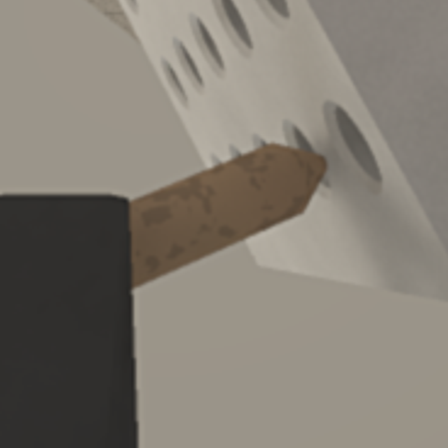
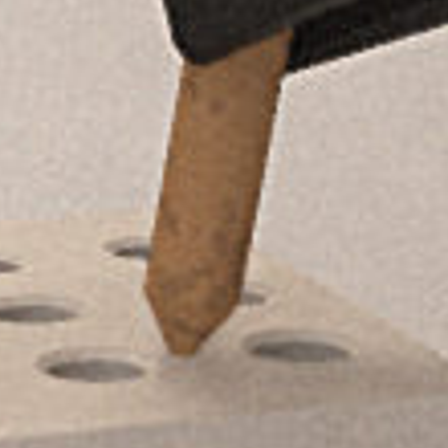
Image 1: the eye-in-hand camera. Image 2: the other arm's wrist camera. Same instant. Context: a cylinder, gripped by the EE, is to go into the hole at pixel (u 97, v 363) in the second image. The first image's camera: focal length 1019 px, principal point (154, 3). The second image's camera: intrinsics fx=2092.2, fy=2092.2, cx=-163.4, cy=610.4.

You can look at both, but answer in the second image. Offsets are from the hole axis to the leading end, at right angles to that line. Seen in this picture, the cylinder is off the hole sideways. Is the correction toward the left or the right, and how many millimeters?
Toward the left, 9 mm
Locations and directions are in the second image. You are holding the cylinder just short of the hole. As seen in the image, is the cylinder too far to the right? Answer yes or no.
Yes
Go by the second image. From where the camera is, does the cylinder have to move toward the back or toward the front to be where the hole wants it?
front
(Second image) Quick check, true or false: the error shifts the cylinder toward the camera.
False
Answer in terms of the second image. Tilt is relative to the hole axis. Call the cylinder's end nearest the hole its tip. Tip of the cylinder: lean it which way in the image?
Right
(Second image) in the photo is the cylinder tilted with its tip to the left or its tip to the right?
left
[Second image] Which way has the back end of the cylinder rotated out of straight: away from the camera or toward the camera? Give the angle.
Away from the camera, 9°
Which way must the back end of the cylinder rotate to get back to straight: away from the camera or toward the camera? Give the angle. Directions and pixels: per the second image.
Toward the camera, 9°
